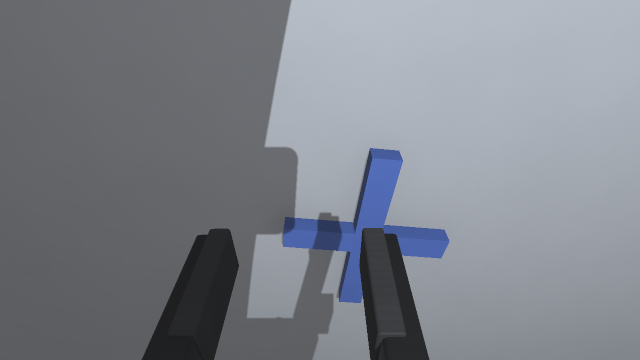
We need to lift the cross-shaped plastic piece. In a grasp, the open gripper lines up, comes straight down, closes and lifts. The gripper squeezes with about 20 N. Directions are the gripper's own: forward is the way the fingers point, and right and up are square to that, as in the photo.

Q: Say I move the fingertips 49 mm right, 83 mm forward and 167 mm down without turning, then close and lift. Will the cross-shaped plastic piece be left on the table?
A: Yes.

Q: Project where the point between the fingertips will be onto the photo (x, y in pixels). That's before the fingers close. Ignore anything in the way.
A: [368, 306]

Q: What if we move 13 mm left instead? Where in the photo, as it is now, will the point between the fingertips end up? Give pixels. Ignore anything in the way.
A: [262, 247]

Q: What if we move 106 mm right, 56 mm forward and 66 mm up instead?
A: [574, 19]
